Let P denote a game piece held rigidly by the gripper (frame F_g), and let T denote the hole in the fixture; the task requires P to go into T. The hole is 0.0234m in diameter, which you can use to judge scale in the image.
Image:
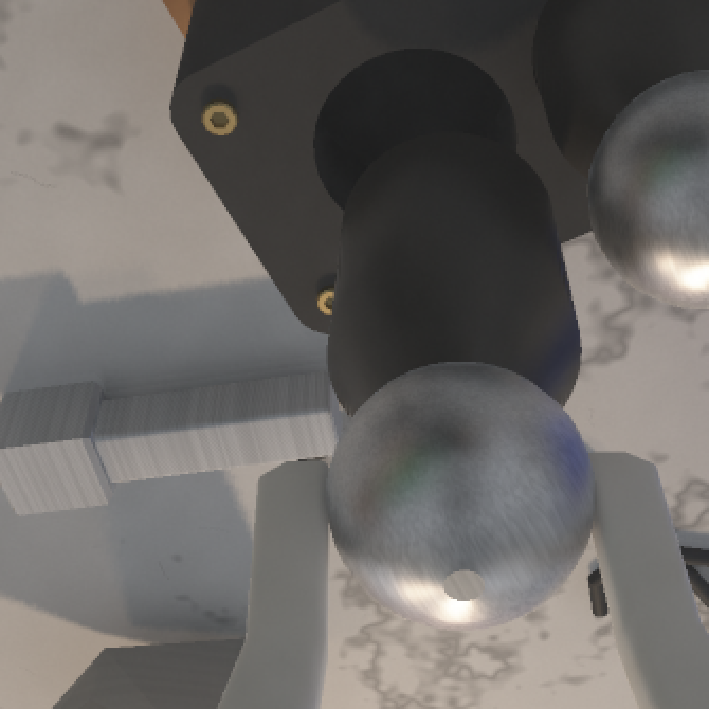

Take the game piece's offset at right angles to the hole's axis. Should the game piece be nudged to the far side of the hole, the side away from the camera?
No
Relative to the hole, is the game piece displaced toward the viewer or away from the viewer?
Away from the viewer
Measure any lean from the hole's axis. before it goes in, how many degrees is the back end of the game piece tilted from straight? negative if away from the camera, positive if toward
+6.1°
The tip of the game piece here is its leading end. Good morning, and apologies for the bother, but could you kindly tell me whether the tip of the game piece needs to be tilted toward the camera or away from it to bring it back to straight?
Toward
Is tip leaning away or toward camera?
away
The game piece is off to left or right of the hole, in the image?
Right
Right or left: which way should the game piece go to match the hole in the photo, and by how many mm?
Left, 2.5 mm
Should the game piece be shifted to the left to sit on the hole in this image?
Yes
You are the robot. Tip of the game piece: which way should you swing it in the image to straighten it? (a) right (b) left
b
